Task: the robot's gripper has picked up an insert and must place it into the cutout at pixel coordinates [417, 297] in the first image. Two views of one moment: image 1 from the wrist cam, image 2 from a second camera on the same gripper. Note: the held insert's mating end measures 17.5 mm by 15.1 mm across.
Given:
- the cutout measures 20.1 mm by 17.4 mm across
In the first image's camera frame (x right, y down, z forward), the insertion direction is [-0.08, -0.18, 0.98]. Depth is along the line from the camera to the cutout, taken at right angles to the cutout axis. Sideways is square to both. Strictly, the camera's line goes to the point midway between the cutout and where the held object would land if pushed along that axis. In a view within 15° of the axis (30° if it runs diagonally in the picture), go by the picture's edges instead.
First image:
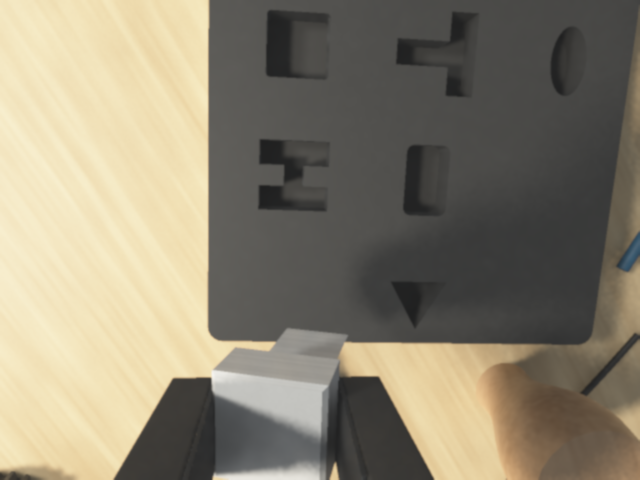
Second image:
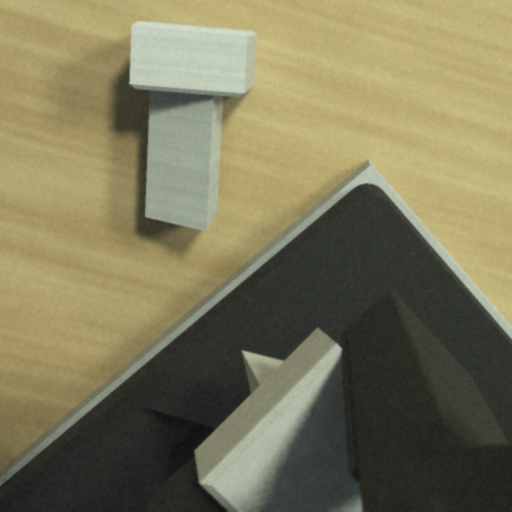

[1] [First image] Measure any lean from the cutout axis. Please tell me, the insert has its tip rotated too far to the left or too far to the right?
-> Too far to the right.
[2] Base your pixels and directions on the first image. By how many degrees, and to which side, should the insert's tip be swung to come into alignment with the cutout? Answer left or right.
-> 14.9 degrees, left
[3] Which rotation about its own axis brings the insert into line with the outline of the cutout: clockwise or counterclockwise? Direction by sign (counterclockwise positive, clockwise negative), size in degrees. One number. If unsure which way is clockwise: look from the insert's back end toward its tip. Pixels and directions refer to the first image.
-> -0.7
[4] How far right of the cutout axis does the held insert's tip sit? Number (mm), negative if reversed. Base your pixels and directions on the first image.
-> -35
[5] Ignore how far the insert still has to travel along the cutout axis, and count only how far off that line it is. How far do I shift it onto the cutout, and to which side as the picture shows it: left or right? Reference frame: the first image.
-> 35 mm to the right
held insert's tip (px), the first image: [316, 348]
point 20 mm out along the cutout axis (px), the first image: [434, 316]
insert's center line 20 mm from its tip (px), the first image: [298, 380]
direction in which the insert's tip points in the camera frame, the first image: [0.22, -0.17, 0.96]
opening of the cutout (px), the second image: [179, 442]
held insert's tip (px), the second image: [279, 388]
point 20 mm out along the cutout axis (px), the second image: [161, 494]
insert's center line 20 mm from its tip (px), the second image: [298, 420]
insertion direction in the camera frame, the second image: [-0.08, -0.18, 0.98]
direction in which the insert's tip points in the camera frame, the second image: [-0.29, 0.03, 0.96]
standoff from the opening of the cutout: 33 mm
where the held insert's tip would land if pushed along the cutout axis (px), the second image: [286, 321]
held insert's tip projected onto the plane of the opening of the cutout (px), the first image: [310, 311]
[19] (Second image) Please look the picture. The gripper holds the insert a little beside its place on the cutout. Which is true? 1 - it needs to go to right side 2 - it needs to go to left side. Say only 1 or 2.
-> 2
